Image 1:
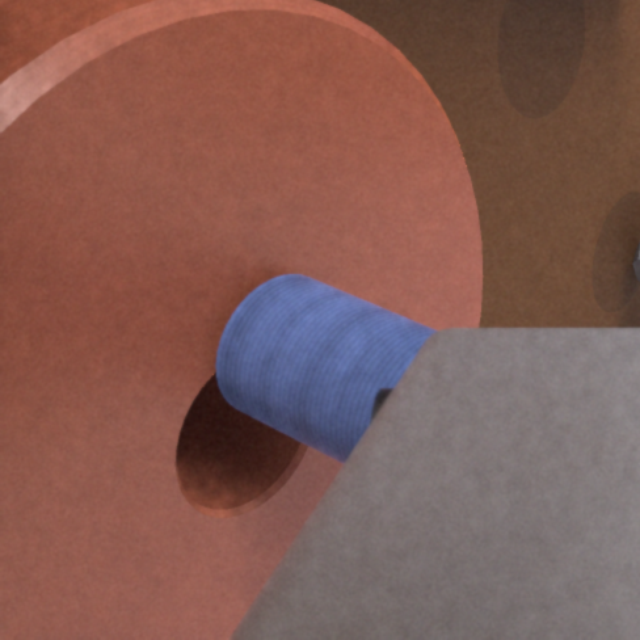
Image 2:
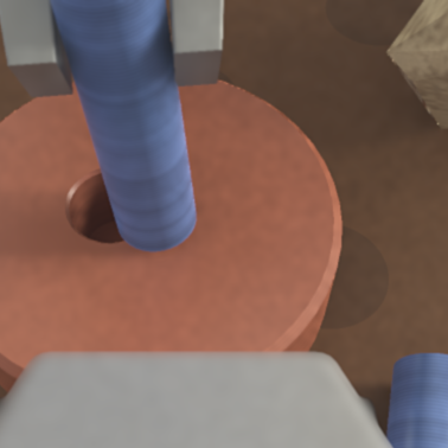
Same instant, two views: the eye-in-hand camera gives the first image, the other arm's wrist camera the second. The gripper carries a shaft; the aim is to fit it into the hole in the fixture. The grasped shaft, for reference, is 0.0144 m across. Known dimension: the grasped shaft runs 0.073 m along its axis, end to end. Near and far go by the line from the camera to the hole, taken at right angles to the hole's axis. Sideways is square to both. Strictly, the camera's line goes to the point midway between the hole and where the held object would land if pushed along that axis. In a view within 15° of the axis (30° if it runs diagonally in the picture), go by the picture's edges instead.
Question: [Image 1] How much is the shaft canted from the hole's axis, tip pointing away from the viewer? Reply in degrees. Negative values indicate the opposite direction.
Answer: -1

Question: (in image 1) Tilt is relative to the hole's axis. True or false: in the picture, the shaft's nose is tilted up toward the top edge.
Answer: True

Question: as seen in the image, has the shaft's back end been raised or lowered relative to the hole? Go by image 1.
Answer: it's been lowered.
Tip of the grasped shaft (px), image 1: [277, 344]
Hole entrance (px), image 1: [251, 431]
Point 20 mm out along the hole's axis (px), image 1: [408, 498]
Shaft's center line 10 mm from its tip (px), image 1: [352, 378]
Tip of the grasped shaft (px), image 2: [156, 218]
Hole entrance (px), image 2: [112, 204]
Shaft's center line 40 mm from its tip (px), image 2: [117, 41]
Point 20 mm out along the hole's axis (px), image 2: [97, 129]
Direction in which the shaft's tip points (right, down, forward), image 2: [0.10, 0.49, 0.87]
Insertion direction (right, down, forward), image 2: [0.04, 0.47, 0.88]
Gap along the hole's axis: 0.0007 m
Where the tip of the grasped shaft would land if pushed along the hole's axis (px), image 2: [156, 220]
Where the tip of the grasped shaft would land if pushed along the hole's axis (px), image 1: [272, 342]

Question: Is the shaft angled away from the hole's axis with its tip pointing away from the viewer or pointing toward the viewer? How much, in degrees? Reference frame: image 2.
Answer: Toward, 2°

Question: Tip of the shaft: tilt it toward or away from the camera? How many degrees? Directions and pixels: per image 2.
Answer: Away, 2°
